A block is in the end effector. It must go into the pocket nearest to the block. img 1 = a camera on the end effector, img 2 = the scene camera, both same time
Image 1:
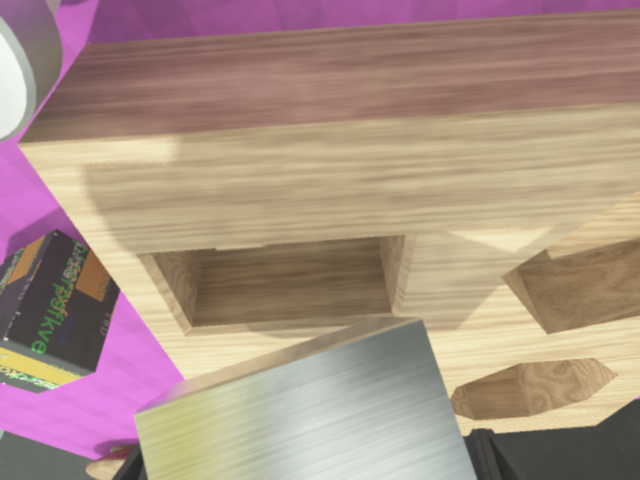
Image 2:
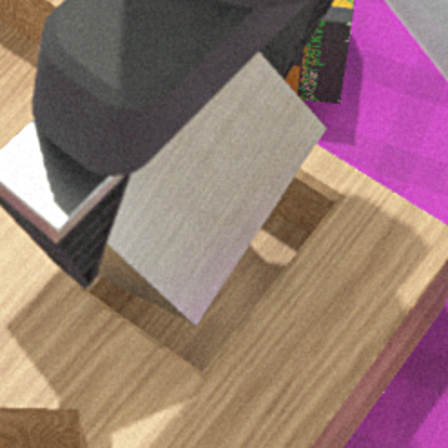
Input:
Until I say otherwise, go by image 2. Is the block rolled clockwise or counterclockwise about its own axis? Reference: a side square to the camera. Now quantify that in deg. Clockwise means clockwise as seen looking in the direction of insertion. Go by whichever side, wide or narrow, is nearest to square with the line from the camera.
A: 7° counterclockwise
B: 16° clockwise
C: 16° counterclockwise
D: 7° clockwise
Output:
C
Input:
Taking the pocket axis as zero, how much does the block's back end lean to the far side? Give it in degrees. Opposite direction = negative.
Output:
6
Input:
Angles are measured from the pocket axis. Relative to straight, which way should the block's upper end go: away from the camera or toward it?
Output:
Its upper end should go toward the camera.
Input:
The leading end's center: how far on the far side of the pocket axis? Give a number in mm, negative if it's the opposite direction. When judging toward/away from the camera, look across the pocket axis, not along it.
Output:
1
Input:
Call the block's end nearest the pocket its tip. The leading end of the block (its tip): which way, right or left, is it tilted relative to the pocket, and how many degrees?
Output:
Right, 34°
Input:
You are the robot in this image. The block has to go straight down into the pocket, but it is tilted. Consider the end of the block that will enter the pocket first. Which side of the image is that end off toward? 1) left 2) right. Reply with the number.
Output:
2
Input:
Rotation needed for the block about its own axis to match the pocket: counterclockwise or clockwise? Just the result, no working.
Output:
Counterclockwise
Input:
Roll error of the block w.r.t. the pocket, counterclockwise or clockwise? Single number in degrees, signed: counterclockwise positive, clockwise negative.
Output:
-2
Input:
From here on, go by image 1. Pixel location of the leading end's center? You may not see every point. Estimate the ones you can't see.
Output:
(283, 353)
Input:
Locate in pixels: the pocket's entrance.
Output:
(286, 292)
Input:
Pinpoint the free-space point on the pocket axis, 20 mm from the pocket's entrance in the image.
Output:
(286, 366)
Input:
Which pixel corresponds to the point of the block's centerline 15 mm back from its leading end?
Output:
(302, 418)
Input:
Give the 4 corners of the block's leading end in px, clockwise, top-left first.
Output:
(137, 409), (178, 382), (379, 317), (417, 317)
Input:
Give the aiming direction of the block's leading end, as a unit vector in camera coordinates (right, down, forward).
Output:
[-0.29, -0.94, 0.15]
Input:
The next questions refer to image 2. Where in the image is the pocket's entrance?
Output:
(214, 243)
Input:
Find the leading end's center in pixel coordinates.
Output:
(218, 207)
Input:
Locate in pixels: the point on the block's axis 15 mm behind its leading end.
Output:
(185, 174)
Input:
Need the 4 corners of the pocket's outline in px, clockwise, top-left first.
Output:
(225, 128), (336, 198), (202, 368), (88, 288)
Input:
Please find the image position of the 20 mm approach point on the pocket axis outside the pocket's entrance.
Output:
(216, 203)
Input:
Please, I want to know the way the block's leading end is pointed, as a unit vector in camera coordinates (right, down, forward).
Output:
[0.56, 0.62, 0.55]
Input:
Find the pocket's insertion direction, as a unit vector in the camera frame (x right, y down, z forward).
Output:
[0.02, 0.63, 0.78]
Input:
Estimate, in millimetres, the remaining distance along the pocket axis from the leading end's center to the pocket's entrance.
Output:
17 mm
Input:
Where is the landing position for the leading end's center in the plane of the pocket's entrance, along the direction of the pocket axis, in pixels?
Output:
(216, 241)
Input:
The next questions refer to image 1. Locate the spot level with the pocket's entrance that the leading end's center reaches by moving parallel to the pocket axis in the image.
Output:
(283, 292)
